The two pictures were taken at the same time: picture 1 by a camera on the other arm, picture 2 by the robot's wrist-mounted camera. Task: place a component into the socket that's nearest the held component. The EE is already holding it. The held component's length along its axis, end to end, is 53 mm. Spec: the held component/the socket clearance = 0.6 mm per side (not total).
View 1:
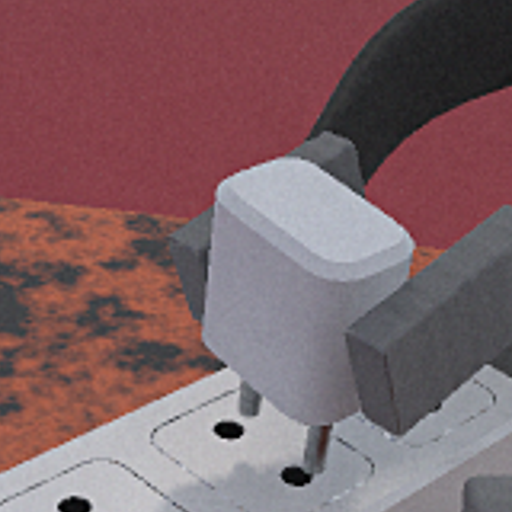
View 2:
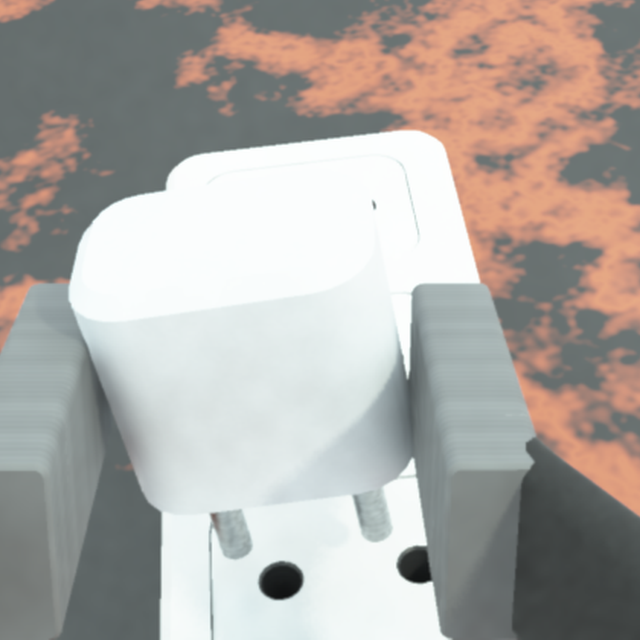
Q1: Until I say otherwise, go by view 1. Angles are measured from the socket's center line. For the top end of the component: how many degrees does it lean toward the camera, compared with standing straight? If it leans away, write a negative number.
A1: +6°

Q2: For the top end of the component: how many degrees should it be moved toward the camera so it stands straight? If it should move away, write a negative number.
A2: -6°

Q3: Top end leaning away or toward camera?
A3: toward

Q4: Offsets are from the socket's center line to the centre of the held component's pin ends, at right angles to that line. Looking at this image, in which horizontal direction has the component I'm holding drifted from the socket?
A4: To the right.

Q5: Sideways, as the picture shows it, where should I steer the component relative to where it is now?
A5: Further left

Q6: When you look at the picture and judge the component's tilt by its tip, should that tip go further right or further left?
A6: The tip should go further right.

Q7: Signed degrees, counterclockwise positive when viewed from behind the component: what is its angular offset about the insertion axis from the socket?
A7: -4

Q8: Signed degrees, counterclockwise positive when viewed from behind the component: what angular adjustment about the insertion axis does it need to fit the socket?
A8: +4

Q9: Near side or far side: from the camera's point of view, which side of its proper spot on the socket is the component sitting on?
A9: Near side
